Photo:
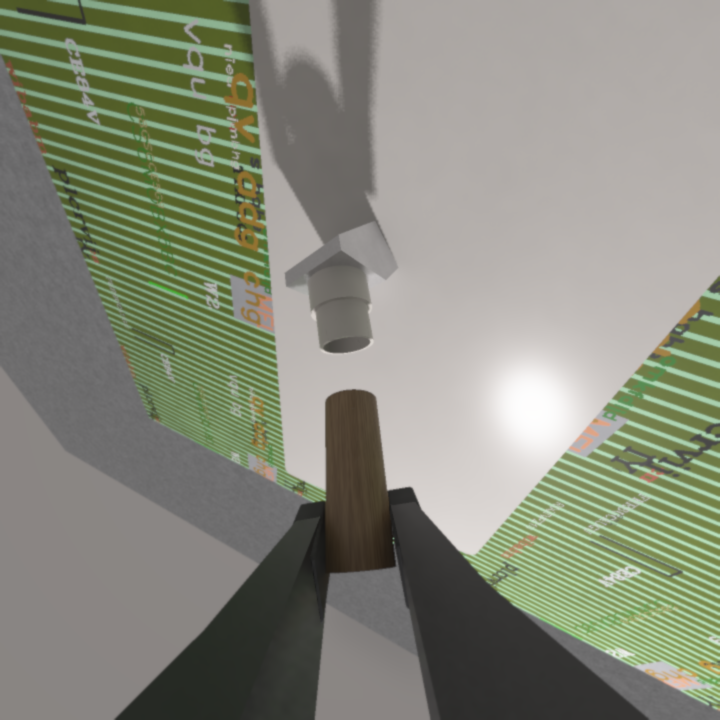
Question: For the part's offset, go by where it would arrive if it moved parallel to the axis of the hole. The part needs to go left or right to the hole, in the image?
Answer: Right
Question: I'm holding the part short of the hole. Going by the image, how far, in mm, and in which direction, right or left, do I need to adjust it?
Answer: 2 mm, right
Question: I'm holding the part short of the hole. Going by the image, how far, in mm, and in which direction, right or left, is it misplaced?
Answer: 2 mm, left
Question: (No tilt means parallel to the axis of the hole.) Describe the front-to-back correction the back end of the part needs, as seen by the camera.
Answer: Leaning away from the camera
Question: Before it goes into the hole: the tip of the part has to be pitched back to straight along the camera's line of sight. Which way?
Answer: Toward the lens
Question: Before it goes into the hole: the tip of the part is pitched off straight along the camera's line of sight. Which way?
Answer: Away from the lens
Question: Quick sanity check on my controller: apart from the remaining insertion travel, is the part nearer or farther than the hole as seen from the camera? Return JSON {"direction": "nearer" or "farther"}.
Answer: {"direction": "nearer"}
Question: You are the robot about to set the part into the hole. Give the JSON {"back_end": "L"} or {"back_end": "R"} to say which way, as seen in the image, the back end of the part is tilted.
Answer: {"back_end": "L"}
